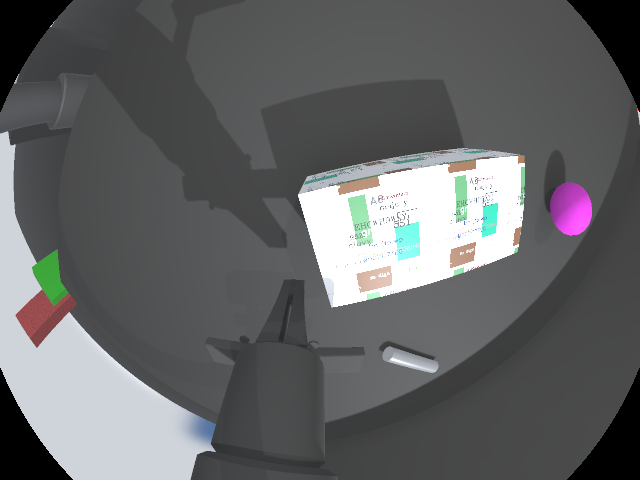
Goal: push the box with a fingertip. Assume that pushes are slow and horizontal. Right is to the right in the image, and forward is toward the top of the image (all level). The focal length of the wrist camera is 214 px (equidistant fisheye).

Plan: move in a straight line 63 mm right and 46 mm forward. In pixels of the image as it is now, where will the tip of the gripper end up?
(381, 231)

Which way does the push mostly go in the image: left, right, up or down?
right

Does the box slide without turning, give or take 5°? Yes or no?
Yes

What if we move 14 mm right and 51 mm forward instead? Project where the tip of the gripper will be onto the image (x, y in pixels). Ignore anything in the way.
(310, 224)

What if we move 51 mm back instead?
(298, 329)
